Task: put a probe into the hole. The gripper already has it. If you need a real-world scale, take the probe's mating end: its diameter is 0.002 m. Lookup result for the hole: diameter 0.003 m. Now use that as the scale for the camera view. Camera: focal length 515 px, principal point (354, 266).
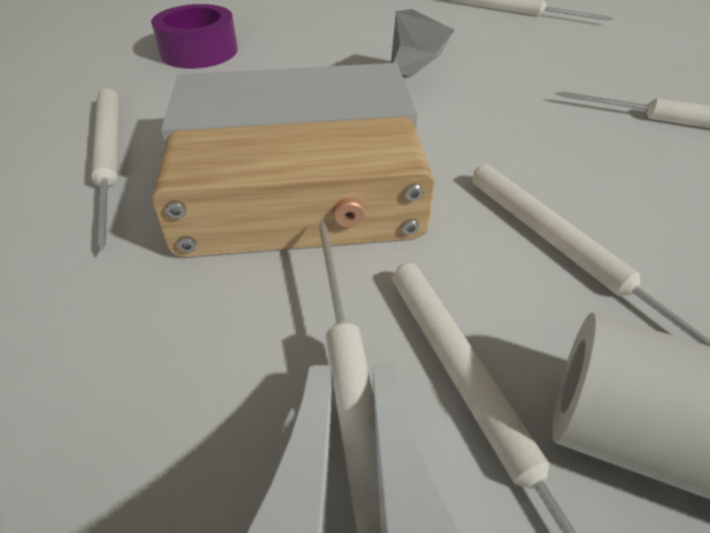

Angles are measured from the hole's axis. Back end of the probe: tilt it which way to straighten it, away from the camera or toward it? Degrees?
Toward the camera, 4.6°

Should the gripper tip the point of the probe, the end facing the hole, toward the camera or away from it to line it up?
Away from it

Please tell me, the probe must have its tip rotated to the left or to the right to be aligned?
To the right.

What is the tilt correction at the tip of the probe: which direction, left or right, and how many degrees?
Right, 3.1°

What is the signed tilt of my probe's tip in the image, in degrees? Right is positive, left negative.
-3.1°

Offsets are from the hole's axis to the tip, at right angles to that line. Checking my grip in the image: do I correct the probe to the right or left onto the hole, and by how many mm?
Right, 7.3 mm
